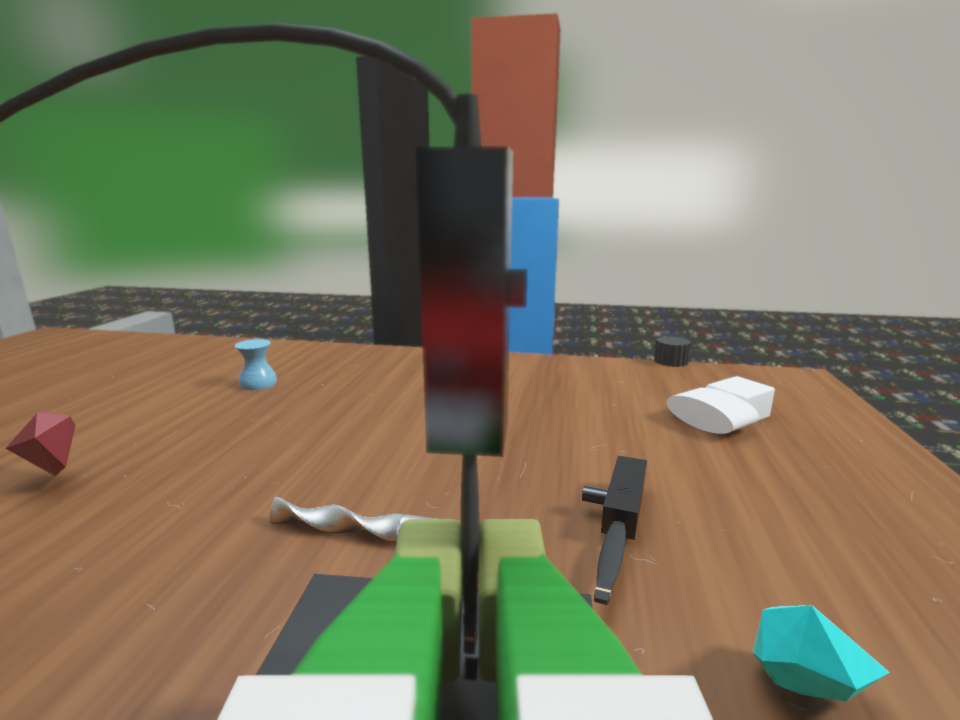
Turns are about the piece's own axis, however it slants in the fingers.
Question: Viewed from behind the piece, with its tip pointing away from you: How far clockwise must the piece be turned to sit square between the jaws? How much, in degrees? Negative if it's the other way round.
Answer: -6
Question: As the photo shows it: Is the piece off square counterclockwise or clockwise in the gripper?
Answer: Clockwise
